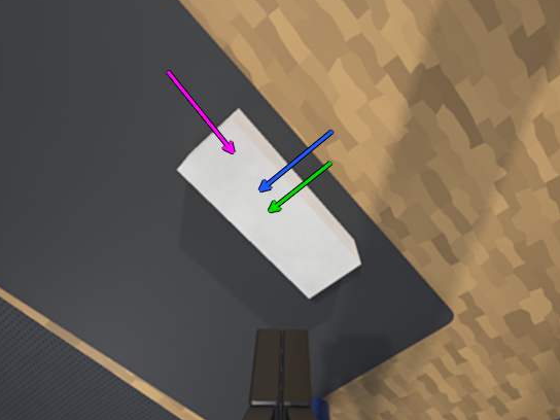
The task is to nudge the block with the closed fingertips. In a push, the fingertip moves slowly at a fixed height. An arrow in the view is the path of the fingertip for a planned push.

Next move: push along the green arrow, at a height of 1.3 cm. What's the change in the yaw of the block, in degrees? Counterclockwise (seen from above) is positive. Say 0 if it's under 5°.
0
